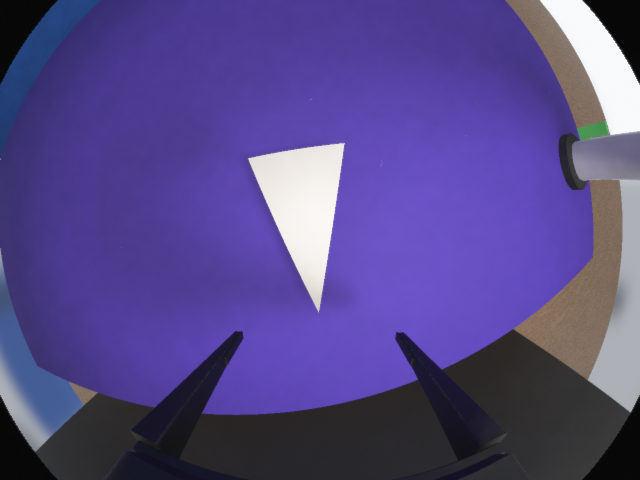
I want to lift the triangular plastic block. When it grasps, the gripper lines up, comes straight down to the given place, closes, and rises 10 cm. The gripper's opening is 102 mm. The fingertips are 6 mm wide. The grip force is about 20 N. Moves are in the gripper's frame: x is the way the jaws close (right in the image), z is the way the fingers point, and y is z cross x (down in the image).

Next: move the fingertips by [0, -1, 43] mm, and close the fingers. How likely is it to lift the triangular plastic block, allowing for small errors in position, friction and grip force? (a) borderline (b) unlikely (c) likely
a

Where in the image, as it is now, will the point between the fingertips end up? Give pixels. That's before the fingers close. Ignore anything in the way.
[319, 310]
